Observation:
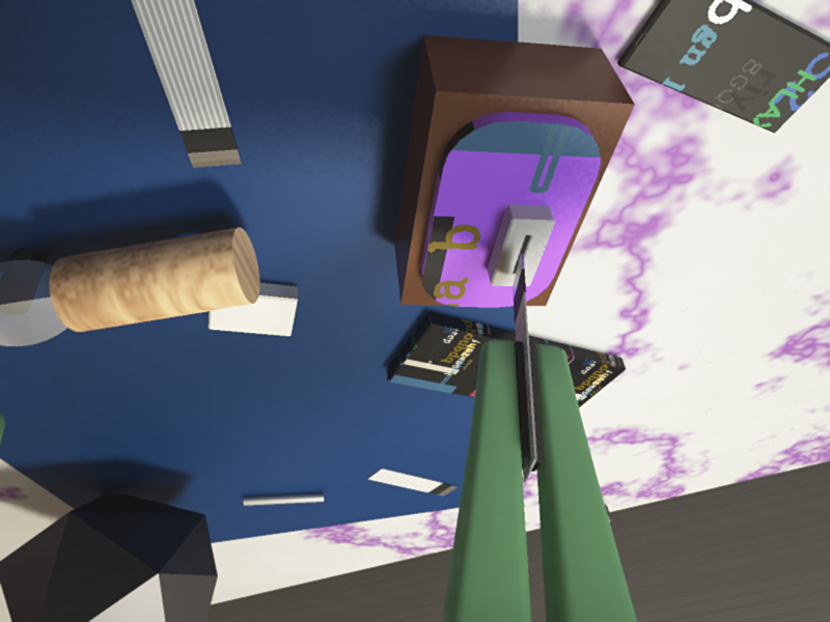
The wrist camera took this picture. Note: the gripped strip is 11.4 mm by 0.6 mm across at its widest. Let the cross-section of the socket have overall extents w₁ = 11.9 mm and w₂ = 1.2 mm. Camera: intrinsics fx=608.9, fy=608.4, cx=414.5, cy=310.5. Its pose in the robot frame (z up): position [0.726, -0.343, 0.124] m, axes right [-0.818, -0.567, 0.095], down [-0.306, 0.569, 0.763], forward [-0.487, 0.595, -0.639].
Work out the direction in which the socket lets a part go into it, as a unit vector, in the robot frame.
[0.00, 0.00, -1.00]

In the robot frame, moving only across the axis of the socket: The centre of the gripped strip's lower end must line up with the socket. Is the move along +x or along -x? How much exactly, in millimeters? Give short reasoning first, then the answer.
Move right ≈ 1.7 mm, along [-0.60, -0.80, 0.00]
Move farther from the camera ≈ -0.5 mm, along [-0.80, 0.60, 0.00]
x: 1.7 × -0.6 + -0.5 × -0.8 = -0.6 mm
Answer: 0.6 mm -x

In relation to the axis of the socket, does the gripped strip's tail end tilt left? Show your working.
Tip at (517, 270)
30 mm back along its center line: (525, 393)
If it were straight, that would be at (550, 385)
The difference has a component of 26.3 px left
At about 5.34 px/mm, that's 26.3 / 5.34 = 4.9 mm
Its tail end leans asin(4.9 / 30) = 9° that way, so its tip points right
Answer: yes

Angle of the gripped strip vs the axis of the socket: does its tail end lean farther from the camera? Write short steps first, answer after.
Tip at (517, 270)
30 mm back along its center line: (525, 393)
If it were straight, that would be at (550, 385)
The difference has a component of 3.1 px farther from the camera
At about 2.72 px/mm, that's 3.1 / 2.72 = 1.1 mm
Its tail end leans asin(1.1 / 30) = 2° that way, so its tip points closer to the camera
Answer: yes

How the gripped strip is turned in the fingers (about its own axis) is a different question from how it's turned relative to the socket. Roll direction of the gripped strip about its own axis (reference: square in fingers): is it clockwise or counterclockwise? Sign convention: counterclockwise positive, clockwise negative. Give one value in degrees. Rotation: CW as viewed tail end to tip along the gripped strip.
6

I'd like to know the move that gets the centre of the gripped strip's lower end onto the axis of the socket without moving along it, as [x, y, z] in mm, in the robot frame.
[-0.6, -1.6, 0.0]

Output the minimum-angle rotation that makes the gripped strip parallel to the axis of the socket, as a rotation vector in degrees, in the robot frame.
[9, -4, 0]
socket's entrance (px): (521, 255)
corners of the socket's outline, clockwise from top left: (526, 235), (531, 236), (517, 274), (512, 274)
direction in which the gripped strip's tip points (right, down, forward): [0.05, -0.82, 0.57]
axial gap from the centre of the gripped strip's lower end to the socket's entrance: 3.5 mm
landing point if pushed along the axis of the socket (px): (514, 259)
